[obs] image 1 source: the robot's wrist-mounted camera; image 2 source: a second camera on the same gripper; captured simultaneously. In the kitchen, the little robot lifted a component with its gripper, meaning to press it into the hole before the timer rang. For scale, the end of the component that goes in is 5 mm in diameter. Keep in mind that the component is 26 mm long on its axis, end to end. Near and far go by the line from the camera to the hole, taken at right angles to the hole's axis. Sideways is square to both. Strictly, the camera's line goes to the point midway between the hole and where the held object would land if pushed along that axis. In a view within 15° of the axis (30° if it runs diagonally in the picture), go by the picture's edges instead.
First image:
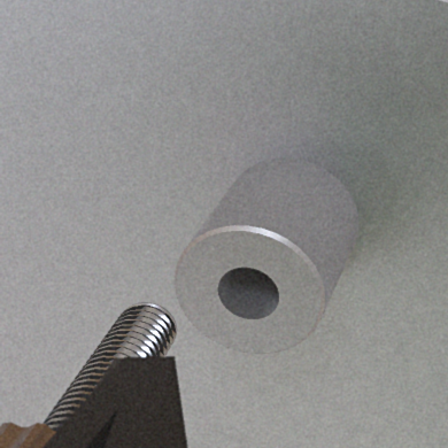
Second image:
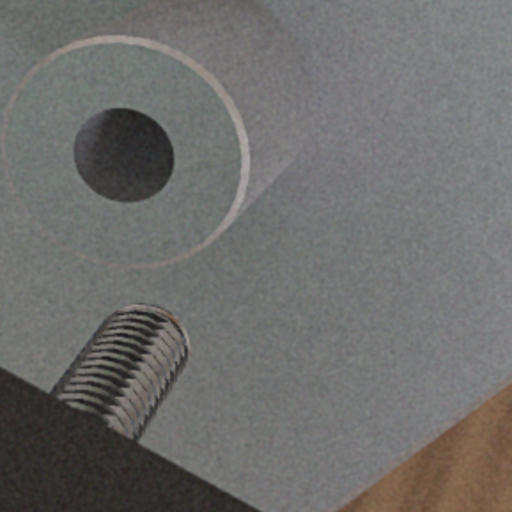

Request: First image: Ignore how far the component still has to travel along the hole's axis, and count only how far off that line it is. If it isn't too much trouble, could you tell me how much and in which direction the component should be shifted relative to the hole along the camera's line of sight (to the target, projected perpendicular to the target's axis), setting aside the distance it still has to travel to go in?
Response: 7.2 mm away from the camera
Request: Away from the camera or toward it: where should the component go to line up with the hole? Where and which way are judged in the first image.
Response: Away from it
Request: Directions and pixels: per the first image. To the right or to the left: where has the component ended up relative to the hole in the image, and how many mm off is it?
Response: To the left, 6.1 mm
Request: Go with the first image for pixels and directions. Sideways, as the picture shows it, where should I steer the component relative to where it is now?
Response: Further right
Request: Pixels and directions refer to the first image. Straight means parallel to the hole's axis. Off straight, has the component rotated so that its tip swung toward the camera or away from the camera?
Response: Away from the camera
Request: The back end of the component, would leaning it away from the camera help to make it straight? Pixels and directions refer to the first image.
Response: Yes
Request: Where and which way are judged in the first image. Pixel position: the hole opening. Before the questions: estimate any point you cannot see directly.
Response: (248, 293)
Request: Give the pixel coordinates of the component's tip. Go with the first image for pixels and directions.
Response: (148, 326)
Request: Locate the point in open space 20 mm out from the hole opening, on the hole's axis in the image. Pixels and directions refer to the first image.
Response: (175, 418)
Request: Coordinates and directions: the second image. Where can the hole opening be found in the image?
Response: (123, 155)
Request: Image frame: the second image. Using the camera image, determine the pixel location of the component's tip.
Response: (146, 341)
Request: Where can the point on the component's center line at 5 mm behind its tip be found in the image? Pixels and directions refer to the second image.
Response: (113, 390)
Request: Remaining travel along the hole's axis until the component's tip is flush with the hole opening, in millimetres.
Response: 19.7 mm
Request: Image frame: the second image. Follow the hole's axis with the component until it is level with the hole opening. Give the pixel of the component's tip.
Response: (255, 224)
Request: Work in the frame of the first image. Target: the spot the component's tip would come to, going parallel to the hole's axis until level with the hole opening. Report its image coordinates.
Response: (227, 214)
